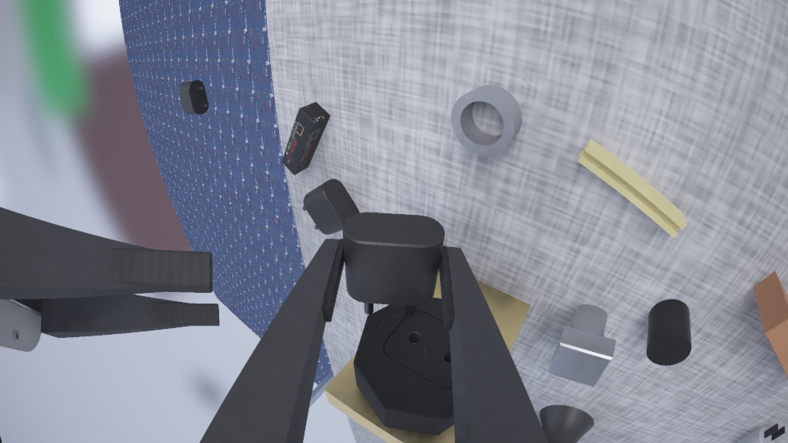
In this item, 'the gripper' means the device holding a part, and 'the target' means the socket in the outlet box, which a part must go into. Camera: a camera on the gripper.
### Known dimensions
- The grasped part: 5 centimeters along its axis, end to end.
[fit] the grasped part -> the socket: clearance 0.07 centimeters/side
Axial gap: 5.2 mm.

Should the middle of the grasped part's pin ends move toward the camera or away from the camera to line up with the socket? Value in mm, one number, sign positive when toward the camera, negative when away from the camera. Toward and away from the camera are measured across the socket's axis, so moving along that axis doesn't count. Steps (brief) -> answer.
Tip at [389, 313], socket at [431, 347]
Gap along the axis ≈ 5.2 mm
Pushed straight in, it lands at [388, 319]
Its miss has a component of 21.6 px away from the camera
Scale that way ≈ 1.79 px/mm
Offset = 21.6 / 1.79 = 12.1 mm
So: +12.1

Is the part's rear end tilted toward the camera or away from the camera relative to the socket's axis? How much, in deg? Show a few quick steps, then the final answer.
If it were straight, the part would be seen about 35° from end-on
It's seen about 38° from end-on
Its rear end leans 38 - 35 = 3° away from the camera, so its tip points toward the camera
So: Away, 3°

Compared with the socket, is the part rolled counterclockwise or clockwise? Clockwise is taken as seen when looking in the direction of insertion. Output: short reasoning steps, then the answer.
Across its tip, its midline runs from [364, 311] to [413, 314]
Matched to the socket, that would run from [369, 301] to [410, 324]
So it's rolled about 31° counterclockwise
So: Counterclockwise

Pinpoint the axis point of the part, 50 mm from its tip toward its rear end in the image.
[394, 227]

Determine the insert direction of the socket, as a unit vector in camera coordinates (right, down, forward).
[-0.04, 0.77, 0.64]

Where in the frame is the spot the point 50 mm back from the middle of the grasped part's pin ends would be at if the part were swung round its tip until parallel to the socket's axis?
[393, 233]

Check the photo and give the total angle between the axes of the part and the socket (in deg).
4°
